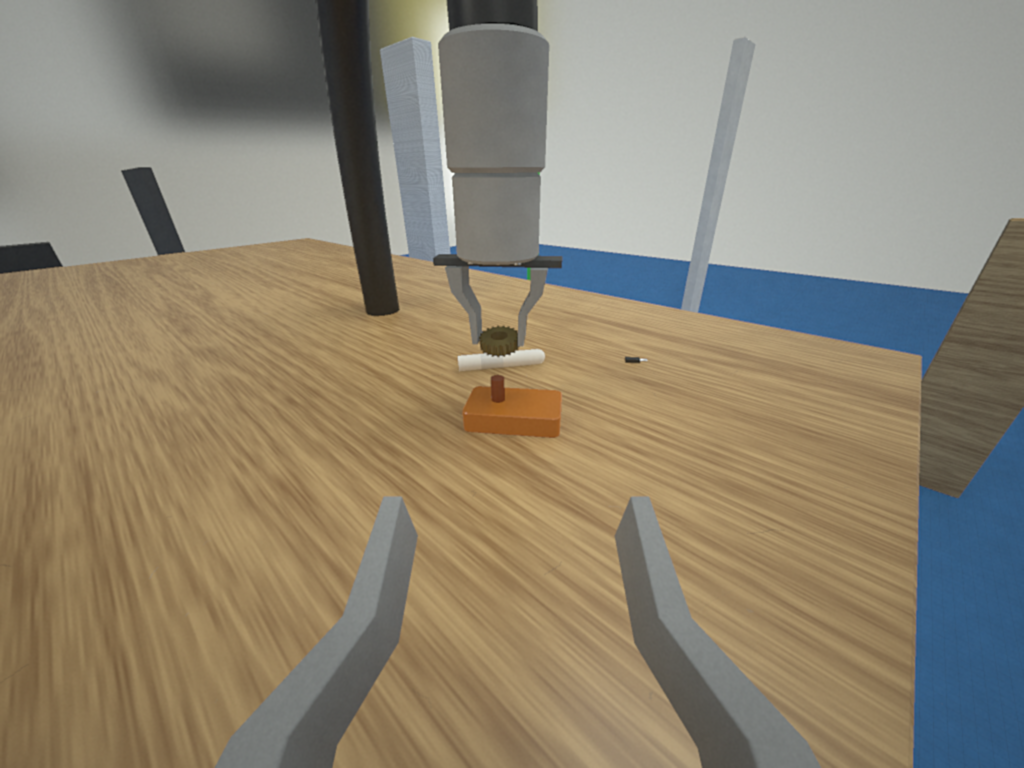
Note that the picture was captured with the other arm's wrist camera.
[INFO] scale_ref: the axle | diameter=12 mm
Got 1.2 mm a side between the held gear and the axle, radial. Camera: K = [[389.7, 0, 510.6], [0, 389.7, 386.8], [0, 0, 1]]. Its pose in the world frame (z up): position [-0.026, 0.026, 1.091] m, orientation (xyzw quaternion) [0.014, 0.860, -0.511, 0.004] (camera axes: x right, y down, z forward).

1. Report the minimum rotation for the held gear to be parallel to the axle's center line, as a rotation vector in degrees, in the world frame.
[10, -2, 0]
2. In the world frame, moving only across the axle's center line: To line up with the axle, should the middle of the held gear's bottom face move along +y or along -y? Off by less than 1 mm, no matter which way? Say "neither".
+y
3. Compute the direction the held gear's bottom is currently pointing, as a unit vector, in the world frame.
[-0.03, -0.17, -0.98]
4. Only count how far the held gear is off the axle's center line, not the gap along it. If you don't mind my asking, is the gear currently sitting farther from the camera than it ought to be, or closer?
farther
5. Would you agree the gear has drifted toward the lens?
No
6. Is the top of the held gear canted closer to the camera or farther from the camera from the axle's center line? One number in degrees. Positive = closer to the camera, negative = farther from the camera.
10
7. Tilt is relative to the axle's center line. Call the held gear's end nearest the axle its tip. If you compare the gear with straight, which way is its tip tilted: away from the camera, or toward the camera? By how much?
Away from the camera, 10 degrees
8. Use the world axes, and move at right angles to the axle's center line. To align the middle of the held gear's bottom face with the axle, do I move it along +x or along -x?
+x
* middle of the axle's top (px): (497, 377)
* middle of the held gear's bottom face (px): (500, 346)
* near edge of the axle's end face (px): (497, 381)
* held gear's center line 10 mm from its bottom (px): (499, 335)
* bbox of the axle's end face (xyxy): [490, 374, 504, 381]
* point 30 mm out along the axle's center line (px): (495, 344)
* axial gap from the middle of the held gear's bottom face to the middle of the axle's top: 22.9 mm
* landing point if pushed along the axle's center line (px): (500, 370)
